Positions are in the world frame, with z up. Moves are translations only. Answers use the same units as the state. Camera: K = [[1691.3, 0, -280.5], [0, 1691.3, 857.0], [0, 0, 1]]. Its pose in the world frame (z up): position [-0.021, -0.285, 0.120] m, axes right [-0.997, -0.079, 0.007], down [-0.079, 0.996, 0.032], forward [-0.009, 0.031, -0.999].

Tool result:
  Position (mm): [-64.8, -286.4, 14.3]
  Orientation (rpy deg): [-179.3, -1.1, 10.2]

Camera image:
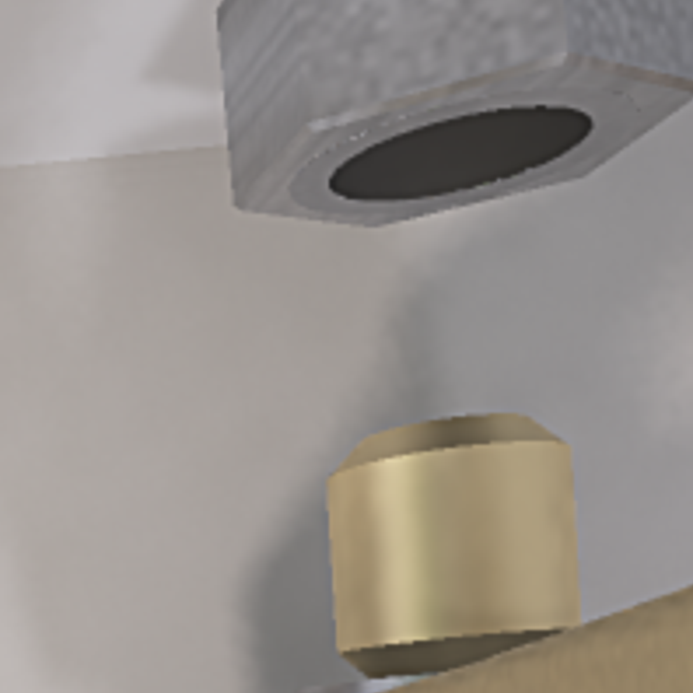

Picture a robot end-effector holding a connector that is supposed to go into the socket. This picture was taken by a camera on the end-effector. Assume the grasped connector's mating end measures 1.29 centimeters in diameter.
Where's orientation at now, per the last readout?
[-179.3, -1.1, 10.2]
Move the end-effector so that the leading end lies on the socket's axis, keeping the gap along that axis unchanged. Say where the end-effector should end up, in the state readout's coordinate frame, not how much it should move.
[-64.5, -286.3, 19.4]
